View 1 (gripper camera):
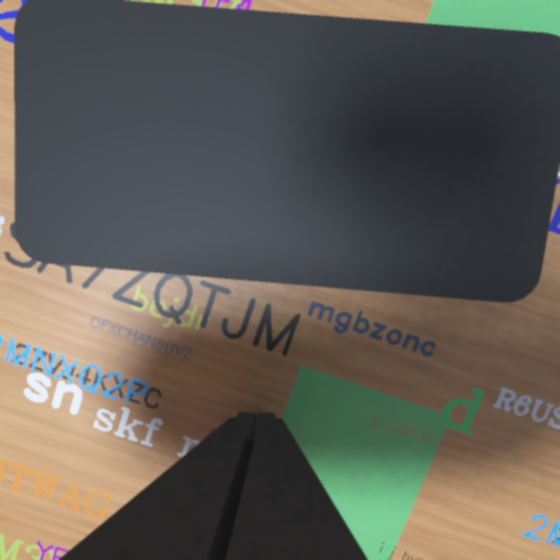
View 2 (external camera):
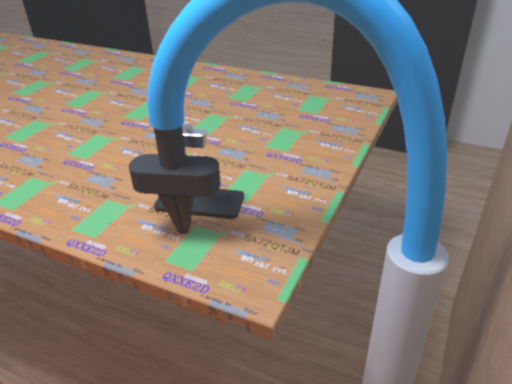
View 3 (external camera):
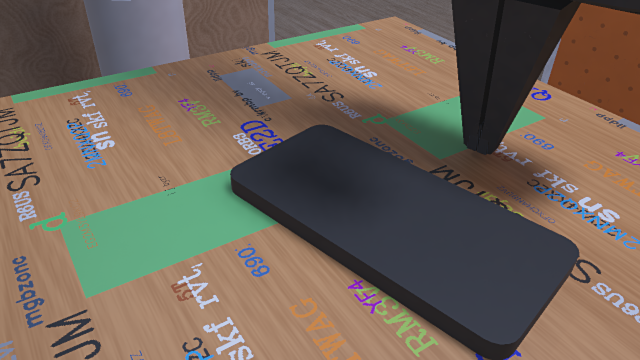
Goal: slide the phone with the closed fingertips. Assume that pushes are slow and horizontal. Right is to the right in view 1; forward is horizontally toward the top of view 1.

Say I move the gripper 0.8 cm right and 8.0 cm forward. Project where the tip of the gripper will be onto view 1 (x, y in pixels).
[281, 175]

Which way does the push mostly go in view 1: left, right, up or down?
up

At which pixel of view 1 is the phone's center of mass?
[283, 156]

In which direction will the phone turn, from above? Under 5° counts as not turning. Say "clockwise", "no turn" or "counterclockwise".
no turn

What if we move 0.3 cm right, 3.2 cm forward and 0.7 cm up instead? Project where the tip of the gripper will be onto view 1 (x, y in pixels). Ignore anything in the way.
[262, 340]

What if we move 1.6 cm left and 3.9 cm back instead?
[209, 538]

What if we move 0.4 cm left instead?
[245, 430]
